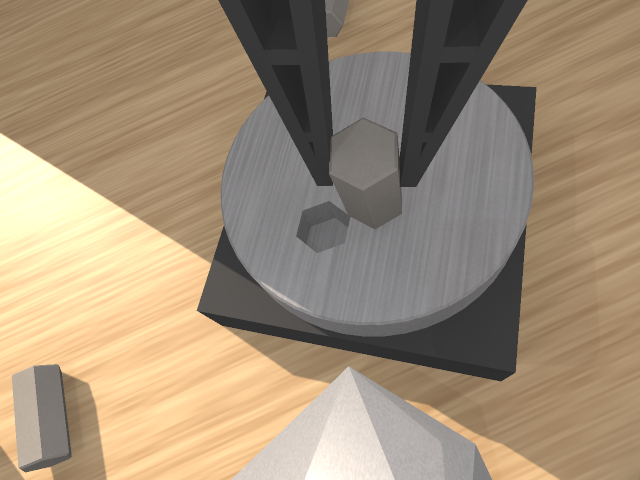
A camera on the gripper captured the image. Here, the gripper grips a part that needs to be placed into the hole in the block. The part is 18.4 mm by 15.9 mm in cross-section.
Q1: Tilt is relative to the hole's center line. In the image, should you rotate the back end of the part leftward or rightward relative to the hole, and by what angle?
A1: Rightward, 3°

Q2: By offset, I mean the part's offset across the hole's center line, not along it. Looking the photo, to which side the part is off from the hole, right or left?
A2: Right

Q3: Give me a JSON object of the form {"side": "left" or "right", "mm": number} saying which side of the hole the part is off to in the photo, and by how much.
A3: {"side": "right", "mm": 18}

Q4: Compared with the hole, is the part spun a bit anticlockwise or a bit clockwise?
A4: anticlockwise

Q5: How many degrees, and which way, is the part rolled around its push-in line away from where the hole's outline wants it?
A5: 10° counterclockwise.

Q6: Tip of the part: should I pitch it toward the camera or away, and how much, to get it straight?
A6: Toward, 8°

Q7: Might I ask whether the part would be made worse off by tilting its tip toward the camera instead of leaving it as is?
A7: No

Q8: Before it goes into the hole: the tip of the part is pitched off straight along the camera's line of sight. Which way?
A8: Away from the lens
